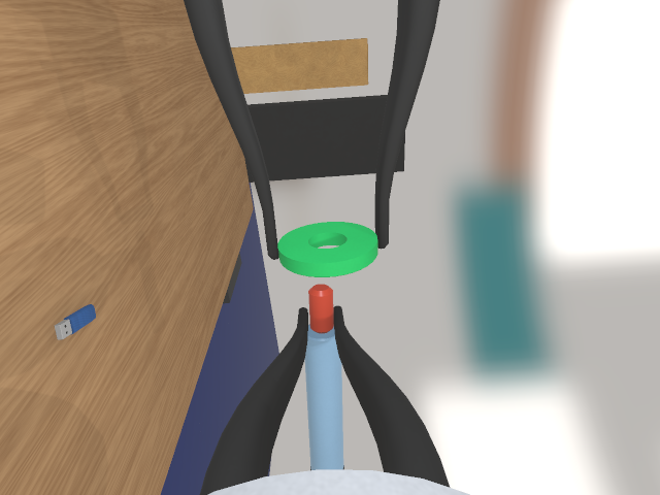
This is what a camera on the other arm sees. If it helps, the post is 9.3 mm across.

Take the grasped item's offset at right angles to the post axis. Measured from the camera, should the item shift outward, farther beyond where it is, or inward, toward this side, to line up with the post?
Outward
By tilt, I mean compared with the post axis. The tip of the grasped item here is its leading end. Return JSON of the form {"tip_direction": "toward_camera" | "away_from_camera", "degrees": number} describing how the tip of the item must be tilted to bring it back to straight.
{"tip_direction": "toward_camera", "degrees": 6}
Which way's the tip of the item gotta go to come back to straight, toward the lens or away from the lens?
Toward
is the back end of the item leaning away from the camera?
no
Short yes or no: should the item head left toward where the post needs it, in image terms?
Yes
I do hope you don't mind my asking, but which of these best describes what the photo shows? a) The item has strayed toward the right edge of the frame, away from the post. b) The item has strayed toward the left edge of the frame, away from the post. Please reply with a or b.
a
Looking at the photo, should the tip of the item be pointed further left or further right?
It should be pointed further left.
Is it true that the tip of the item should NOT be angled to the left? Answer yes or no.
no
